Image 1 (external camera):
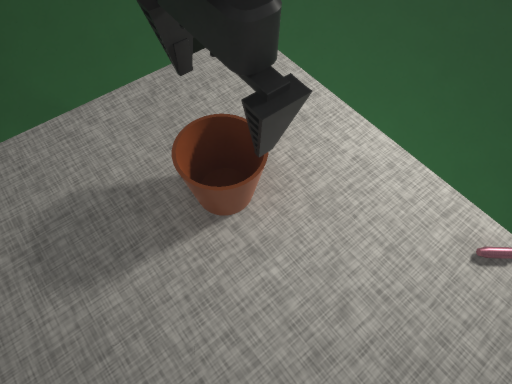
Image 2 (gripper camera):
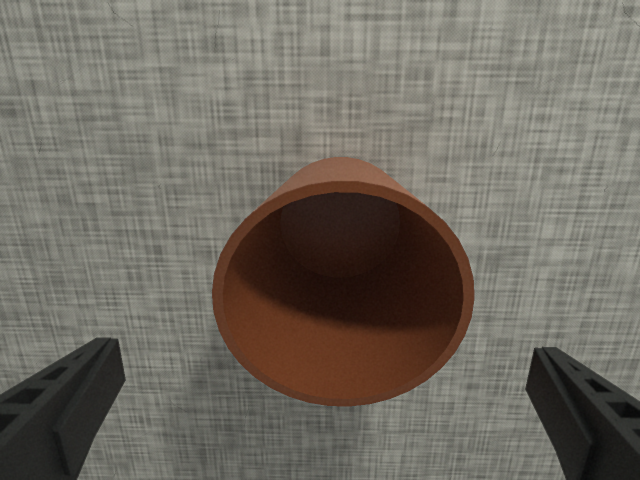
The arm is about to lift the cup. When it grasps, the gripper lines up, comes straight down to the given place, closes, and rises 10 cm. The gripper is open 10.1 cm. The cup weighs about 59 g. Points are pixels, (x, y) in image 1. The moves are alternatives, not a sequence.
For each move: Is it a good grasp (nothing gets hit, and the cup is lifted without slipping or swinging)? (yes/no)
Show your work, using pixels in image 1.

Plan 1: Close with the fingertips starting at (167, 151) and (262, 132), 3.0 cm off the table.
Way in: clear.
The fingers overlap it by 4.0 cm from their tips.
They meet a corner or a slope.
That's too steep for friction to hold.
Answer: no

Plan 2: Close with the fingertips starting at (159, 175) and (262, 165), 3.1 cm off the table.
Way in: a finger hits the cup at (264, 135).
Answer: no
